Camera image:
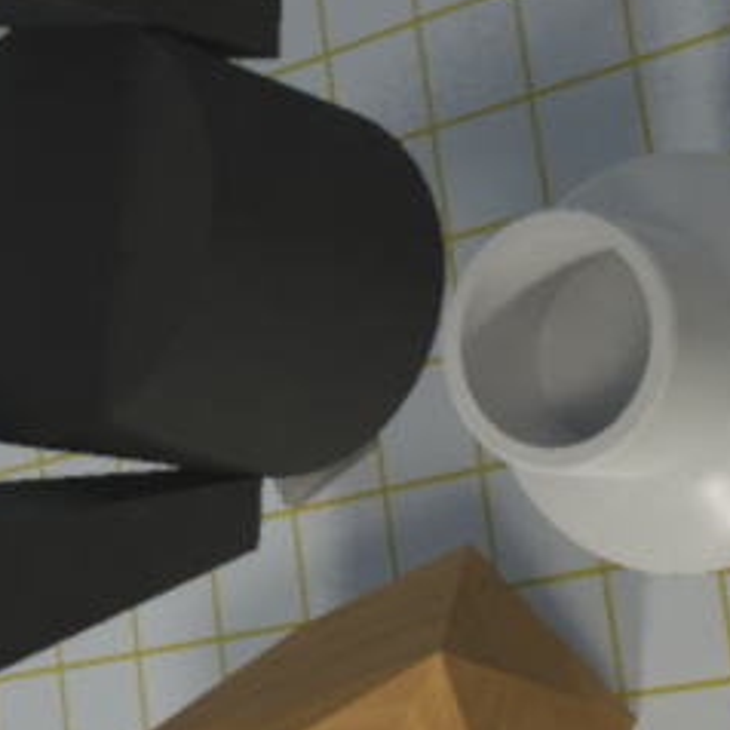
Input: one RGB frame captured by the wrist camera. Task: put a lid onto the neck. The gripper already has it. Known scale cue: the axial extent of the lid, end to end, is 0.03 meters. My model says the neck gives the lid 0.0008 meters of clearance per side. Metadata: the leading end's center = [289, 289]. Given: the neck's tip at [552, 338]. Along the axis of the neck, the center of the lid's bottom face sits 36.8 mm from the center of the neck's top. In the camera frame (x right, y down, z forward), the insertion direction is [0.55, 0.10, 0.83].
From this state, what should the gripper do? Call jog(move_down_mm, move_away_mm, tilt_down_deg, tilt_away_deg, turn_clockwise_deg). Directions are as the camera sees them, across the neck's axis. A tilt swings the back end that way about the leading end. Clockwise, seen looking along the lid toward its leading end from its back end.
jog(0.1, -5.3, 3, -1, 0)
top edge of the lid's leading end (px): [328, 106]
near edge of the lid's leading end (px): [442, 317]
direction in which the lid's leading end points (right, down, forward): [0.55, 0.15, 0.82]
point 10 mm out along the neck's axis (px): [501, 329]
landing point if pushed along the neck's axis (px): [509, 329]
